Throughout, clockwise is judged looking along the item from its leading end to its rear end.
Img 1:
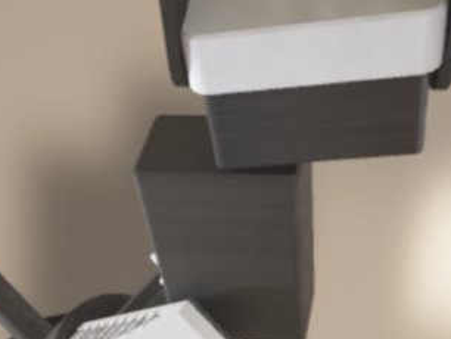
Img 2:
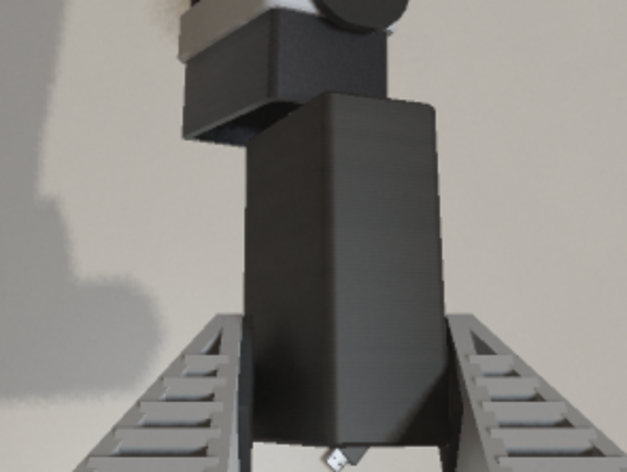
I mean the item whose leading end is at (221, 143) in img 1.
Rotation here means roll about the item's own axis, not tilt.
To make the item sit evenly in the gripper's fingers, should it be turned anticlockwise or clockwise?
Clockwise
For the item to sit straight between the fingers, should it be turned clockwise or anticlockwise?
Clockwise
